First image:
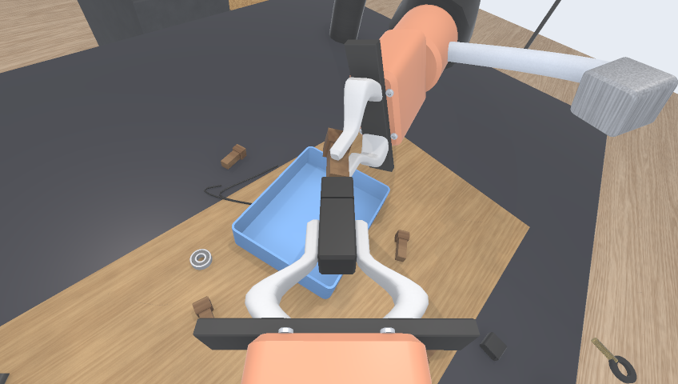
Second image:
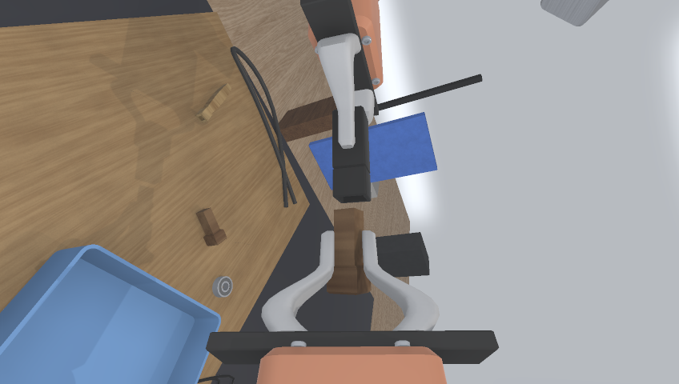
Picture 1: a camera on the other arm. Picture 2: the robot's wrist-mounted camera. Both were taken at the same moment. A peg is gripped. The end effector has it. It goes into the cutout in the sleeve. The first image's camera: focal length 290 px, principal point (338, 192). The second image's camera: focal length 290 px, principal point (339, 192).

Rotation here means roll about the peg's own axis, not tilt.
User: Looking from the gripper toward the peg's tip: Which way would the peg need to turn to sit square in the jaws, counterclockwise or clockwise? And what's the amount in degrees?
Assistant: Clockwise, 27 degrees
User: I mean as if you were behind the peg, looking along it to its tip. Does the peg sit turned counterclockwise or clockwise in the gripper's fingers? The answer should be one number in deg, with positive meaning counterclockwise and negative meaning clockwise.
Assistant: 27
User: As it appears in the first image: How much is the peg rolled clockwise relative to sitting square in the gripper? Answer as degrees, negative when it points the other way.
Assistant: 27
